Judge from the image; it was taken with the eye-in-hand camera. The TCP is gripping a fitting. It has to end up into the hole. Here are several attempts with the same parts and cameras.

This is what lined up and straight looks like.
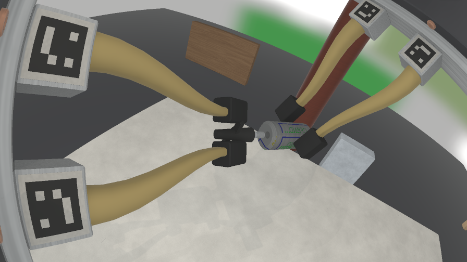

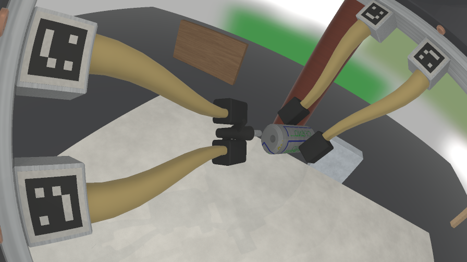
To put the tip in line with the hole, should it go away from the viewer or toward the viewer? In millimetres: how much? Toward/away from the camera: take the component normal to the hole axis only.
toward, 9.0 mm
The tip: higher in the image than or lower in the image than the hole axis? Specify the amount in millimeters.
higher, 2.8 mm
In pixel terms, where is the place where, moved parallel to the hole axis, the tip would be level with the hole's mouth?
(261, 133)
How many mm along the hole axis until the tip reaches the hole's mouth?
1.1 mm

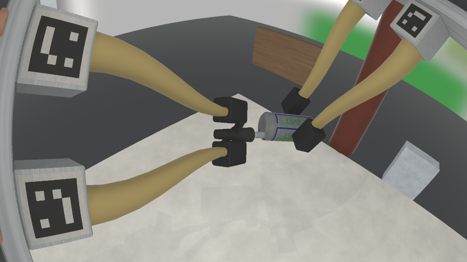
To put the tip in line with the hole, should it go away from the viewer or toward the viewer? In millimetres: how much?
away, 3.8 mm
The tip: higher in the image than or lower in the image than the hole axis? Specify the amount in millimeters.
lower, 5.3 mm
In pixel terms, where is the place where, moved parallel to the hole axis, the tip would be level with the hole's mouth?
(265, 135)
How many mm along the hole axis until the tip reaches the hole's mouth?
1.3 mm

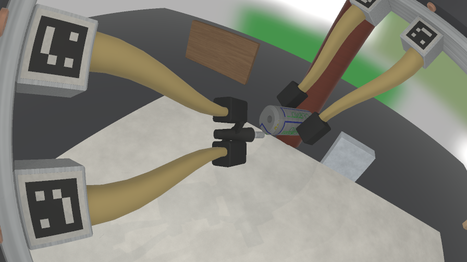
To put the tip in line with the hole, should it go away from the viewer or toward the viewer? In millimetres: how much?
toward, 2.6 mm
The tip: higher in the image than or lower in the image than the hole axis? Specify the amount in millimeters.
lower, 8.5 mm
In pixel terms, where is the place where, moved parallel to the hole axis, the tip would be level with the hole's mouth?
(265, 134)
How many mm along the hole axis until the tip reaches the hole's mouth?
2.1 mm

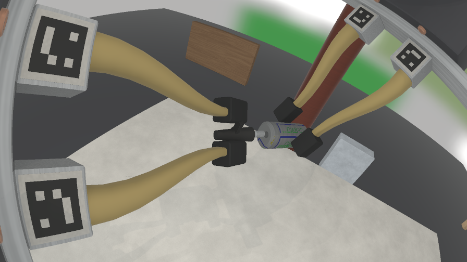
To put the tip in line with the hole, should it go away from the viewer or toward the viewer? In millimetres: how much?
away, 6.0 mm
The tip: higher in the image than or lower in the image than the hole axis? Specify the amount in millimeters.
higher, 0.4 mm
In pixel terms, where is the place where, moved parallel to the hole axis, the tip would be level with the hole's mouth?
(273, 134)
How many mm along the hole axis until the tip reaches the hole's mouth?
7.4 mm

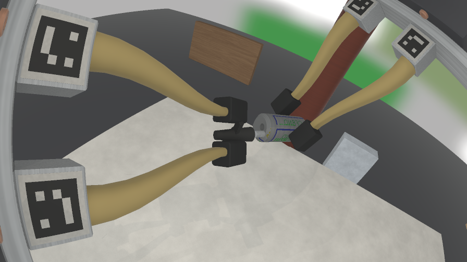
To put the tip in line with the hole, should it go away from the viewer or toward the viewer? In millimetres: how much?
away, 3.1 mm
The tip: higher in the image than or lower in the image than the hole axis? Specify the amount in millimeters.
lower, 3.7 mm
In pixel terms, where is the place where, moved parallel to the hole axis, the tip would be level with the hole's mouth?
(265, 133)
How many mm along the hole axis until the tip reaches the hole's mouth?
1.5 mm

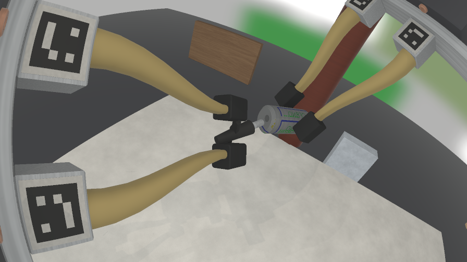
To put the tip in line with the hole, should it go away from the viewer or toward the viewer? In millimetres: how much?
away, 2.8 mm
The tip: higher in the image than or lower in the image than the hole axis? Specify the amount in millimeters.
lower, 2.2 mm
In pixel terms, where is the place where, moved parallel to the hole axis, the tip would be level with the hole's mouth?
(269, 122)
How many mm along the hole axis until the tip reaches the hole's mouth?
5.4 mm

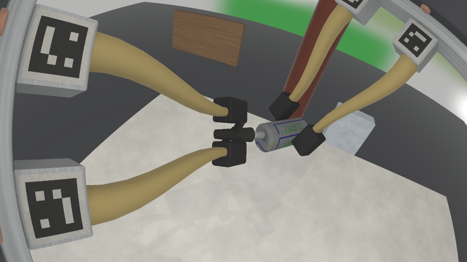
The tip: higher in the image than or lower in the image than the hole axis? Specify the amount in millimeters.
higher, 1.8 mm
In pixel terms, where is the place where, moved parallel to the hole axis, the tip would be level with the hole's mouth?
(263, 134)
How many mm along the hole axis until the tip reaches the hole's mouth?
0.6 mm
